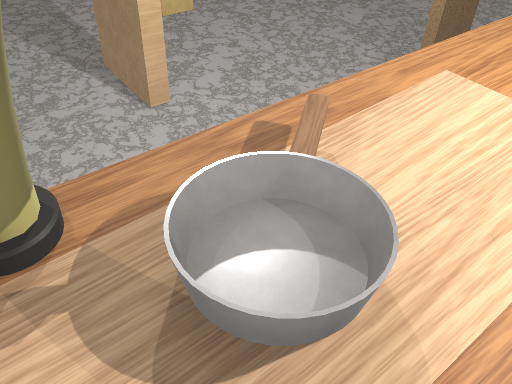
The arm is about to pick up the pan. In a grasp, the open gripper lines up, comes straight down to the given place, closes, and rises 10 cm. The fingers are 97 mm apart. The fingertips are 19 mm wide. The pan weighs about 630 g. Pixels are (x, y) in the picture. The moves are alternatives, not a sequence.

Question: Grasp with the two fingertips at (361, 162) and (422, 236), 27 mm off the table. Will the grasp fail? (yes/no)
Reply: yes

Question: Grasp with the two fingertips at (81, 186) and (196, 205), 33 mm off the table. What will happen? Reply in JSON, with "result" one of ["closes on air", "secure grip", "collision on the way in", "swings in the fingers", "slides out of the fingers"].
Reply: {"result": "swings in the fingers"}
